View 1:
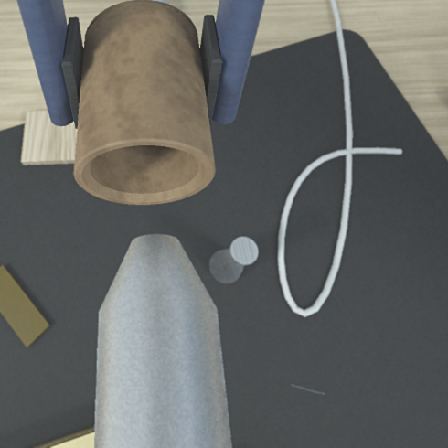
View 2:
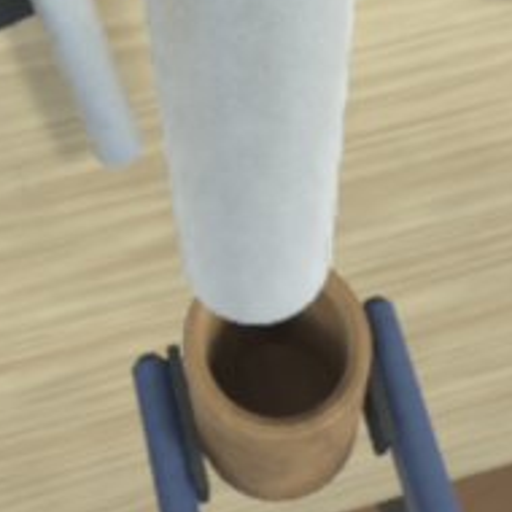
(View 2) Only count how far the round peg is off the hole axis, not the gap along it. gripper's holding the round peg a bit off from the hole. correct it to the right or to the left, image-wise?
to the right

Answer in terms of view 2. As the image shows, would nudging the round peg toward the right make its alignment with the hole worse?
No

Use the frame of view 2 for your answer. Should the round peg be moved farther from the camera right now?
No

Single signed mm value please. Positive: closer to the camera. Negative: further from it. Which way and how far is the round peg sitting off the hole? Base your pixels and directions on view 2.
-4.0
